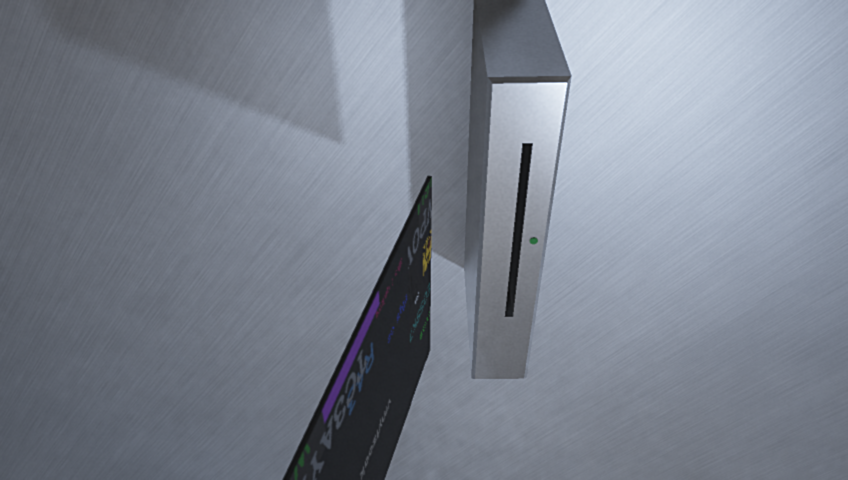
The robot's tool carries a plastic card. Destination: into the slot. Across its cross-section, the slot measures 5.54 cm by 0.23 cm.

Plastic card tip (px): (429, 273)
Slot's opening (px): (517, 240)
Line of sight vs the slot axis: 43°
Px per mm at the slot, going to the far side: 3.1
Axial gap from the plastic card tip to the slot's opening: 13.2 mm
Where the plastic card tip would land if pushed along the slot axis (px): (429, 234)
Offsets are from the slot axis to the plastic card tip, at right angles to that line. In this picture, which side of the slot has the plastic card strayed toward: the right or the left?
It has strayed toward the left.
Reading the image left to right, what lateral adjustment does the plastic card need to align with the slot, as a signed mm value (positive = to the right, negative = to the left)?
+20.8 mm
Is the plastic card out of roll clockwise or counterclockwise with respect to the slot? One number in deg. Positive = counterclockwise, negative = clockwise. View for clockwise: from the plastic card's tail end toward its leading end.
-1
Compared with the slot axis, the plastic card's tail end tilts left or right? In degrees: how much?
Left, 16°
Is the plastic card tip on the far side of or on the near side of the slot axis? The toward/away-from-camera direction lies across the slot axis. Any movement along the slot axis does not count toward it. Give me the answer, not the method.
Near side
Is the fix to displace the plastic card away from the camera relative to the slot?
Yes
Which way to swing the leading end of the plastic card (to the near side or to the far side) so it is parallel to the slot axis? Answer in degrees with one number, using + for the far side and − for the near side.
-2
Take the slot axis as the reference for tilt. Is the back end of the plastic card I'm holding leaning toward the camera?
Yes.
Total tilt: 16°
